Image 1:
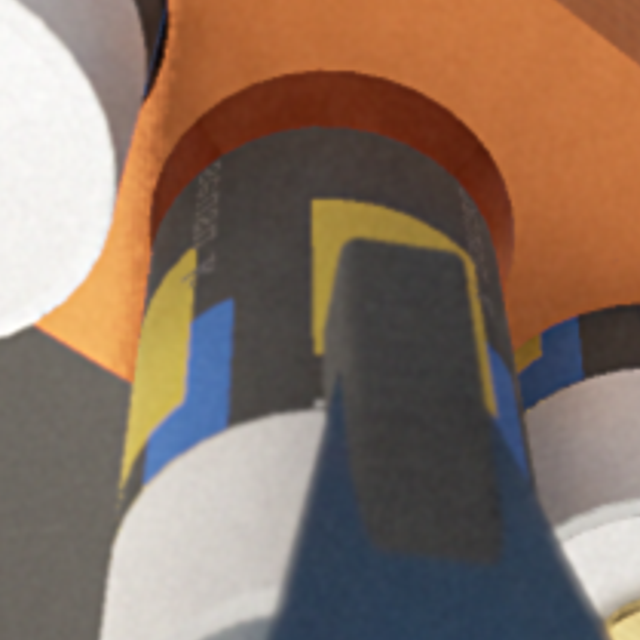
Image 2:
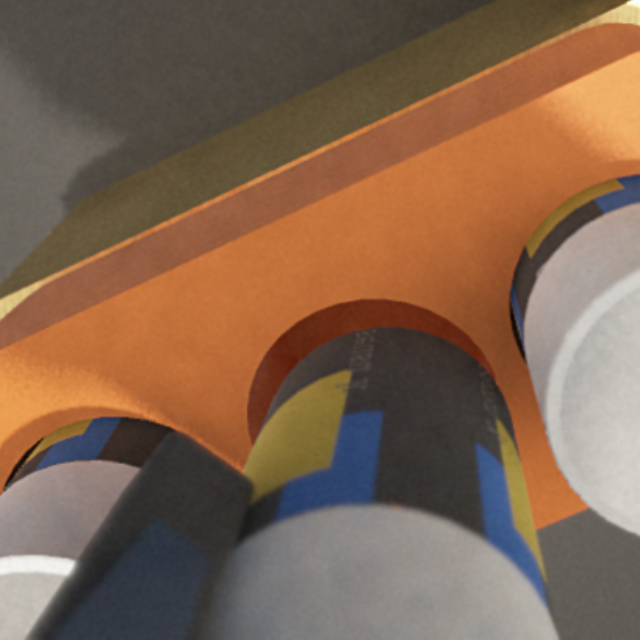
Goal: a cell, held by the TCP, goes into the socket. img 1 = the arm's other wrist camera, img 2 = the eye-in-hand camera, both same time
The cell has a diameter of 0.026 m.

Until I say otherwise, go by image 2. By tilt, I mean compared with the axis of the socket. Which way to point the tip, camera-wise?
Toward the camera.
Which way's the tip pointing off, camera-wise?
Away from the camera.
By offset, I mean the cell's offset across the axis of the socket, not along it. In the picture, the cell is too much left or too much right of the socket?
Too much right
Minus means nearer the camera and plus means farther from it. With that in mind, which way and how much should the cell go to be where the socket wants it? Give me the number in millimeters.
-1.2 mm
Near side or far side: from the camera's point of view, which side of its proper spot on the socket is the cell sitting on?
Far side
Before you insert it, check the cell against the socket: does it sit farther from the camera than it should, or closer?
Farther
